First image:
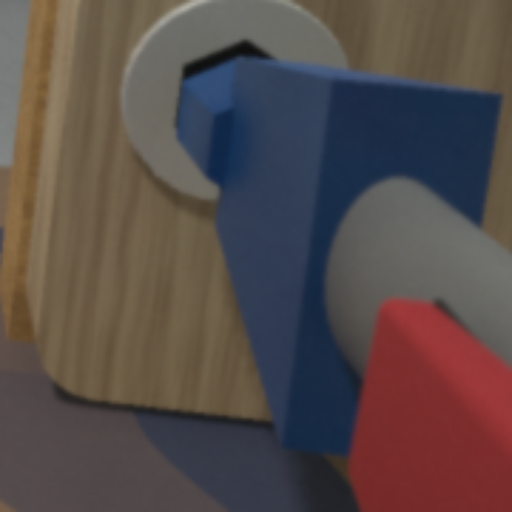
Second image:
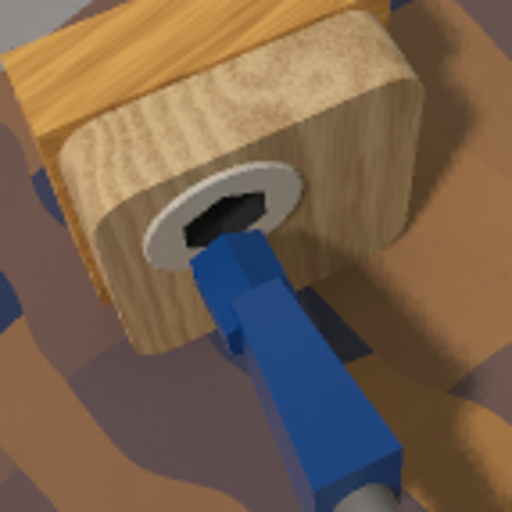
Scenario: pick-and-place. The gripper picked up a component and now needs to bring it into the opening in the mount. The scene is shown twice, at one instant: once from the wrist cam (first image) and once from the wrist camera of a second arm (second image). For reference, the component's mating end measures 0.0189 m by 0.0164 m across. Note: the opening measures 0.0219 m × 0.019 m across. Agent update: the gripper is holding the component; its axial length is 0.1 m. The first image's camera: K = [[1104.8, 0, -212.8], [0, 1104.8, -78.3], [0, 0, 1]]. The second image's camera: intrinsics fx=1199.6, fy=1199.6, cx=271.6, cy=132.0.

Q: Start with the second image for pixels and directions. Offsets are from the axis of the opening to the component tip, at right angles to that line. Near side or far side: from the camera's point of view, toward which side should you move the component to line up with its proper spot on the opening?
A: Far side

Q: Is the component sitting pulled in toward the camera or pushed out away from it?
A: Pulled in toward the camera, 1.0 mm.

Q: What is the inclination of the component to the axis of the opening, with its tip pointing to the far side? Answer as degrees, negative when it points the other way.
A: +5
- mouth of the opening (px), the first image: (236, 101)
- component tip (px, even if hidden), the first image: (230, 113)
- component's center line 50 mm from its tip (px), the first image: (353, 240)
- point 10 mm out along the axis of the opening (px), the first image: (255, 124)
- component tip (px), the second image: (226, 255)
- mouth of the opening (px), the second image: (225, 220)
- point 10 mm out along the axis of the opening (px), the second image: (245, 258)
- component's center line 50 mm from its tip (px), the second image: (335, 463)
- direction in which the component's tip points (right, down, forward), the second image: [-0.43, -0.73, 0.54]
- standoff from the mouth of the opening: 7.6 mm
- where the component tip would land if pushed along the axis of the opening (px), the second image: (211, 225)
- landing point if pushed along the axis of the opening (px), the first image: (217, 96)
